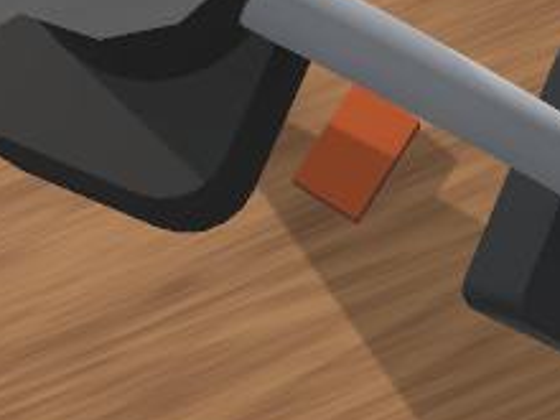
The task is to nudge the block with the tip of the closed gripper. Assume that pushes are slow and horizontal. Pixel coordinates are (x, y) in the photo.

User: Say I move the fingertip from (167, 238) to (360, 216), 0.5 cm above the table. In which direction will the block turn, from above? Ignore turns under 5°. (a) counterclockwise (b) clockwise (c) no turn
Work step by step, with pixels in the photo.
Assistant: In the photo, it goes mostly right.
The center of mass is at (356, 152).
The push's line passes below the center of mass.
Pushing right, below the center of mass, turns it counterclockwise.
Answer: a
